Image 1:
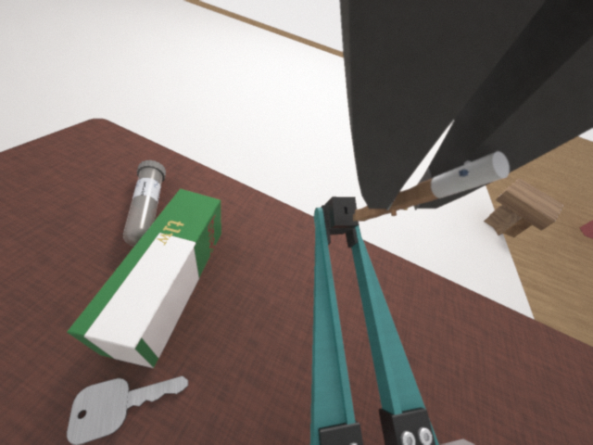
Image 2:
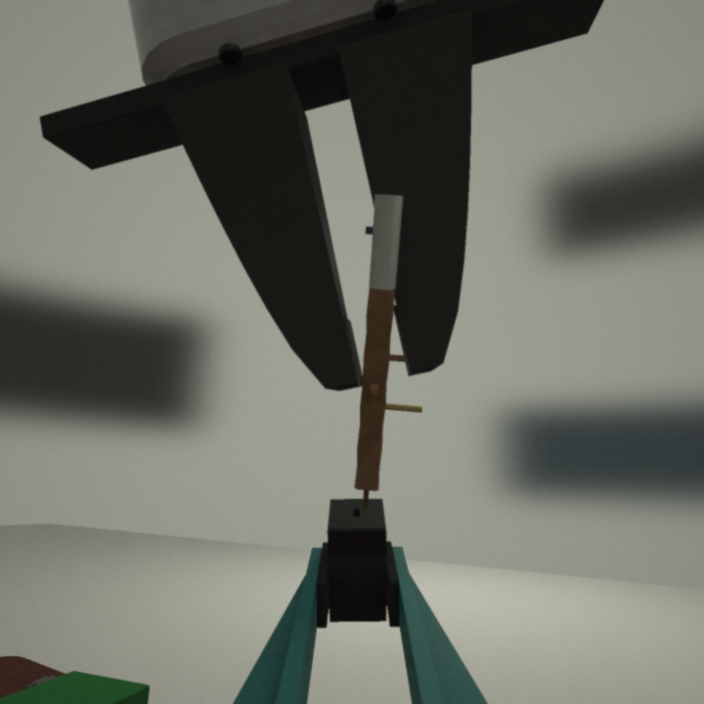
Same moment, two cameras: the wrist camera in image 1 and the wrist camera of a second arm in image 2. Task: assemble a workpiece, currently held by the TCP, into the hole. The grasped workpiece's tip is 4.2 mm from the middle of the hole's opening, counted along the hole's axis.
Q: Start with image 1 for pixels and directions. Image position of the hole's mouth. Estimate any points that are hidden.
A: [346, 210]

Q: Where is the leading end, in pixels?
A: [354, 217]

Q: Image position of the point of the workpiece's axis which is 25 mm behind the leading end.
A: [384, 206]

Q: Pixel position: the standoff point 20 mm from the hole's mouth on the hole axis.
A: [363, 196]

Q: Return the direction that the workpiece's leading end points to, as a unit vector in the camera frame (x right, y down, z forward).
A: [-0.30, 0.18, 0.94]

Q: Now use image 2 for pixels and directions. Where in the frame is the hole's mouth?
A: [356, 512]

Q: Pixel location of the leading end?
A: [365, 506]

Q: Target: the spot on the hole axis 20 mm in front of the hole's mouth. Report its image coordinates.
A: [355, 434]

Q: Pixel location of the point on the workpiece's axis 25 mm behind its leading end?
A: [372, 407]

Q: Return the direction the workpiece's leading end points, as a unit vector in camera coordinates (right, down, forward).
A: [-0.06, 0.96, 0.26]

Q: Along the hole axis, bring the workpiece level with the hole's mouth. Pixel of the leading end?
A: [365, 523]

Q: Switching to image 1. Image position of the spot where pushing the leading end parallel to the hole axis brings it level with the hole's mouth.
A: [350, 220]

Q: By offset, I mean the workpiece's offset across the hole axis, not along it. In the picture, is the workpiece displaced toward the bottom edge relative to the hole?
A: Yes

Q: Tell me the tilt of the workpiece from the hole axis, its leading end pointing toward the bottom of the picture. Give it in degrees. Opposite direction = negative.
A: -5

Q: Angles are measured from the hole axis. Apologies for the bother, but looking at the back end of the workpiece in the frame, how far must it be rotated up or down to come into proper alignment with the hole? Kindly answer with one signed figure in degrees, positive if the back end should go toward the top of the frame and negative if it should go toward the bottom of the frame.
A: +5°

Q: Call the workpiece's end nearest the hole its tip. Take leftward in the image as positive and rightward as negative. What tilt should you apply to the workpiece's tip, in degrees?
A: -5°

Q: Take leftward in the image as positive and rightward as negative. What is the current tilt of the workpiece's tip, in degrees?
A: 5°

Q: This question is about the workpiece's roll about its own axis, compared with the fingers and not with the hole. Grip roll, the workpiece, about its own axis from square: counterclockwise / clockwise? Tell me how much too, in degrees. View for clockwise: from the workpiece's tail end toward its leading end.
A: Can't tell exactly from this view: somewhere between 16° clockwise and 18° counterclockwise. A closer look or another angle would help.

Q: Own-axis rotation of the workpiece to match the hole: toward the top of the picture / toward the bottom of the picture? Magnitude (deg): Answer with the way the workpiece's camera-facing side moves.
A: Can't tell exactly from this view: probably between 5° up and 28° down. A closer look or another angle would help.
